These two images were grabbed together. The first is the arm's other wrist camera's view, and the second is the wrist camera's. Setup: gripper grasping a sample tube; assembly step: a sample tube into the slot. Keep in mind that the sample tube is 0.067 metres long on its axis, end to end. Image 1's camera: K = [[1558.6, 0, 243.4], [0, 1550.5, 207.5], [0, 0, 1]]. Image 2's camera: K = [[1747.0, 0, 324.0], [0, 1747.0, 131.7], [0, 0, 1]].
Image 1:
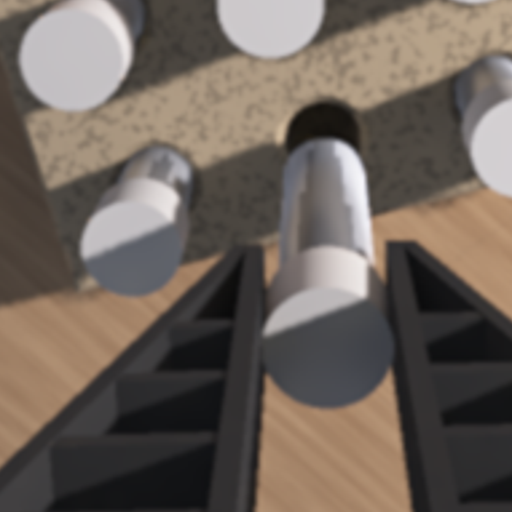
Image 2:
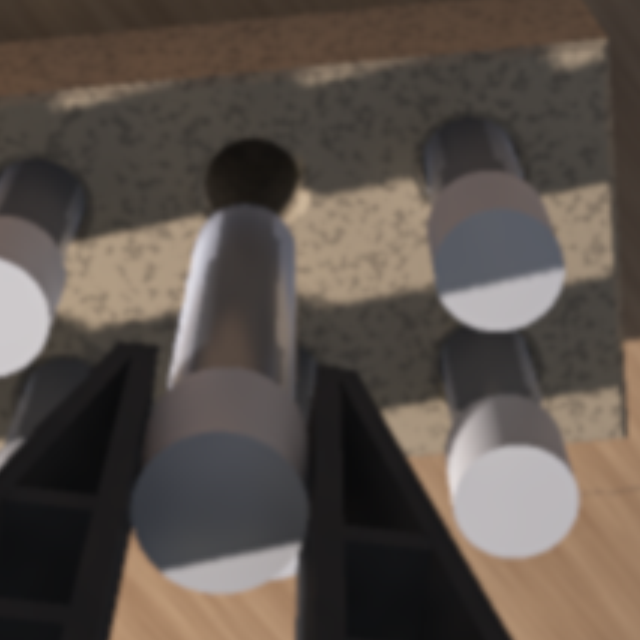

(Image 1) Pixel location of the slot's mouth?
(322, 140)
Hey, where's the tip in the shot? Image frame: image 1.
(323, 176)
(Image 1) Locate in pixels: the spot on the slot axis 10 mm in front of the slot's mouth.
(323, 154)
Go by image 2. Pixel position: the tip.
(245, 251)
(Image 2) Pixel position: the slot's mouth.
(252, 187)
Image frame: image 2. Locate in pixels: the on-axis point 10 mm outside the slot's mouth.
(250, 212)
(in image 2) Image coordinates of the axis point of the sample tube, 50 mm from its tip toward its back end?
(228, 425)
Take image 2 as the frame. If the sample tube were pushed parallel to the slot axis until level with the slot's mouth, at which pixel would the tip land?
(253, 187)
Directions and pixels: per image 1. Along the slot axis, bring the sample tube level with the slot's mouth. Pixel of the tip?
(322, 140)
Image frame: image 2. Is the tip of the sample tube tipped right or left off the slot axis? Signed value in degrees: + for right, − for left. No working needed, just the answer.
-0.2
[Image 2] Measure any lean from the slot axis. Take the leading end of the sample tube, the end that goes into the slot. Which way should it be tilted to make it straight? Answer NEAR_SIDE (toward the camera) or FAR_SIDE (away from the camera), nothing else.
NEAR_SIDE
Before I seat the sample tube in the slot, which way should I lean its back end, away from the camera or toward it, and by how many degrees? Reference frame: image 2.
Away from the camera, by 2.1 degrees.
